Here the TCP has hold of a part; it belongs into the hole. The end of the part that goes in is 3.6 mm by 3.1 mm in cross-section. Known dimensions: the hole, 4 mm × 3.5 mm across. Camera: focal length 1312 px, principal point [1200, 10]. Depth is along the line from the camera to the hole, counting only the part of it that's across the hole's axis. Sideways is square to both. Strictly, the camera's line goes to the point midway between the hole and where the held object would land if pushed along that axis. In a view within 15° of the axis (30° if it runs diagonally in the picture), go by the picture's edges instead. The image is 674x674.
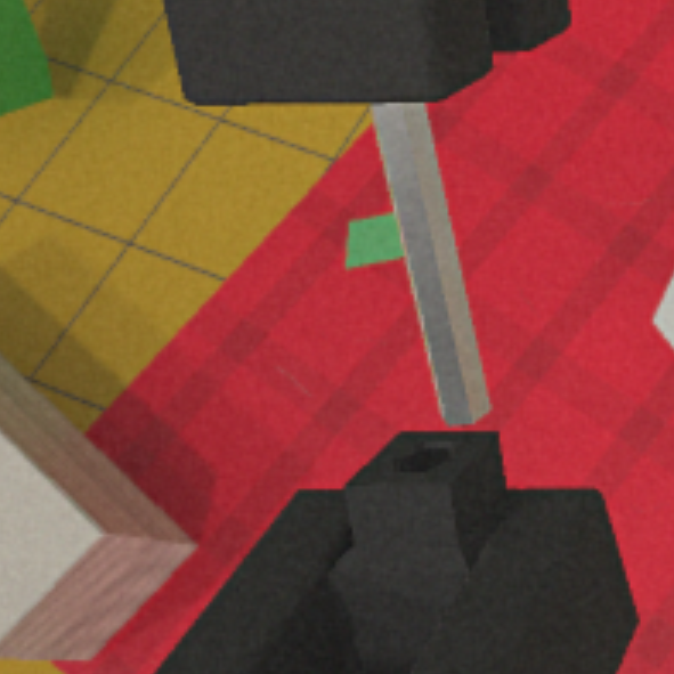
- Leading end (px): [466, 415]

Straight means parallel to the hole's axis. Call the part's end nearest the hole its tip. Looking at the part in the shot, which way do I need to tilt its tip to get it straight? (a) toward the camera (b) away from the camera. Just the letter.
a

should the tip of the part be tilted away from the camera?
no

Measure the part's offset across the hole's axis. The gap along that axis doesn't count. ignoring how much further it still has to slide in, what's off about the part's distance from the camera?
it's too close

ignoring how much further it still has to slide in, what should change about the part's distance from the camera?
make it farther
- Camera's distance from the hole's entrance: 12.7 cm

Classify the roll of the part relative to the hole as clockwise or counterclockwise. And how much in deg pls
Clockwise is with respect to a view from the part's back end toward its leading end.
Hard to tell from this view: somewhere between 6 deg counterclockwise and 37 deg counterclockwise. I'd look again from closer, or from another side.

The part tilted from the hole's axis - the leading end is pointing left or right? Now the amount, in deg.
3 deg right
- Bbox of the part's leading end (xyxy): [442, 402, 490, 428]
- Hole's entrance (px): [423, 456]
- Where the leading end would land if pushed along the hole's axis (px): [473, 457]

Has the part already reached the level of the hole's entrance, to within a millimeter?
No
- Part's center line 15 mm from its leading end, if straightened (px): [438, 239]
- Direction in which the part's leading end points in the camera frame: [0.00, 0.94, 0.33]
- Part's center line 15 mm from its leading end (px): [429, 247]
